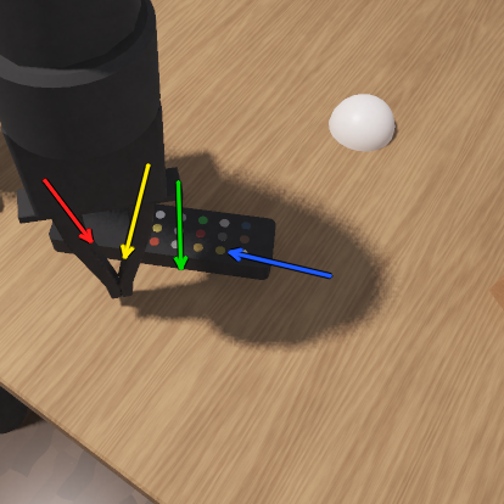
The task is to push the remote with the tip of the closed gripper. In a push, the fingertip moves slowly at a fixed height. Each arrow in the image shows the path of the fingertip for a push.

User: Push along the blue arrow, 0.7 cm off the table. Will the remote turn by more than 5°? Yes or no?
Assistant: No

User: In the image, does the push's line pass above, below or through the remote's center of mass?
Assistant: Through it

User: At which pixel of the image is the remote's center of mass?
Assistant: (163, 235)
